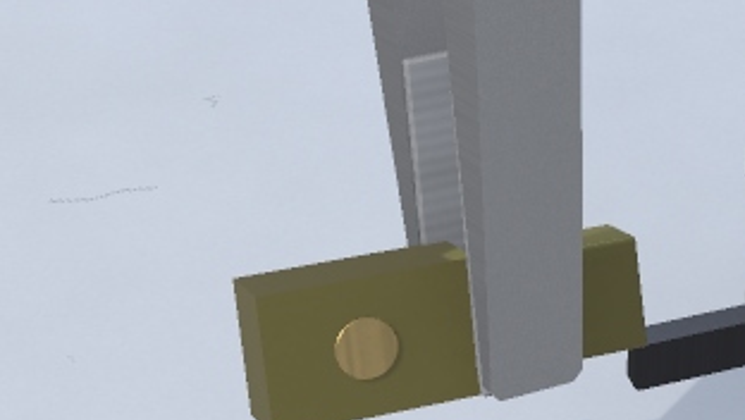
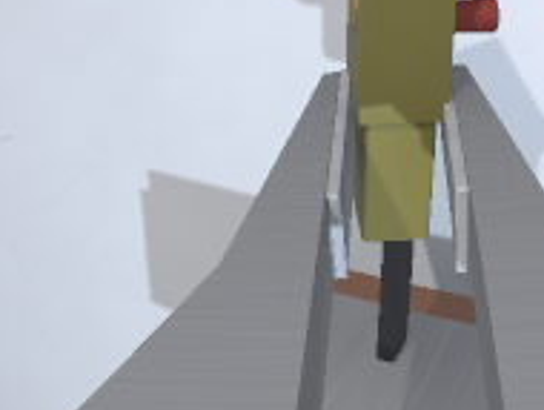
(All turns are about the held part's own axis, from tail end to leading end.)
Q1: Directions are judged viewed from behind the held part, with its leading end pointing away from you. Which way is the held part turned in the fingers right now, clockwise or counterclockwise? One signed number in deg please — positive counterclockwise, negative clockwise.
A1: 8.4

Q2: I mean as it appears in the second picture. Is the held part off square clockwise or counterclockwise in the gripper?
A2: Counterclockwise

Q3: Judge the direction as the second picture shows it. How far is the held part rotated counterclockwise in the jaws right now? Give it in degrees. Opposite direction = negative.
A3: 8.4

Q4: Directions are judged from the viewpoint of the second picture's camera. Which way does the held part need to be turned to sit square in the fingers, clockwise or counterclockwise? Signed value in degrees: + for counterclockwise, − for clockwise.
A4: -8.4
